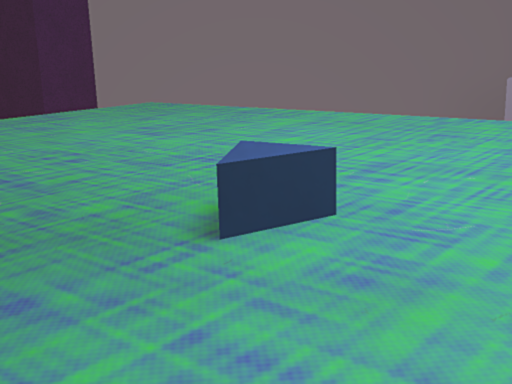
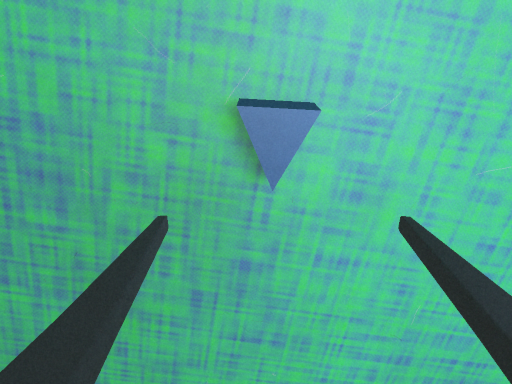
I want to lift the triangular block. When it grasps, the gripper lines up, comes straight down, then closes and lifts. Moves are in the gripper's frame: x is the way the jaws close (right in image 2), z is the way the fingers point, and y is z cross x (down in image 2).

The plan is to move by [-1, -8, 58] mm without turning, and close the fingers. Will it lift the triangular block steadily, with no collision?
No.

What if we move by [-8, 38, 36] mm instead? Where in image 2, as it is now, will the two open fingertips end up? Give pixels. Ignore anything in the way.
[177, 252] and [348, 252]

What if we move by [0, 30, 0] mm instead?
[174, 281] and [388, 282]
